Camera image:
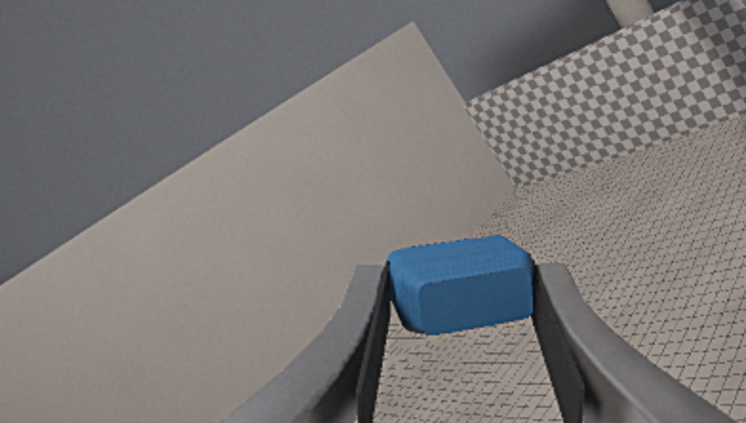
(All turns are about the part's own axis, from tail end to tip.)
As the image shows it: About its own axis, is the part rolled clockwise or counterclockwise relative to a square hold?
counterclockwise

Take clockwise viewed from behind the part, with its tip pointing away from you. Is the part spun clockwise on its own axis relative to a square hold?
no

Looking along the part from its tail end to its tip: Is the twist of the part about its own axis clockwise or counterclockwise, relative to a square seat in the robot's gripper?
counterclockwise

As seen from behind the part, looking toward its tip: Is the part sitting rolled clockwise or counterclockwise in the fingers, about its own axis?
counterclockwise

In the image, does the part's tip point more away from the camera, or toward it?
away
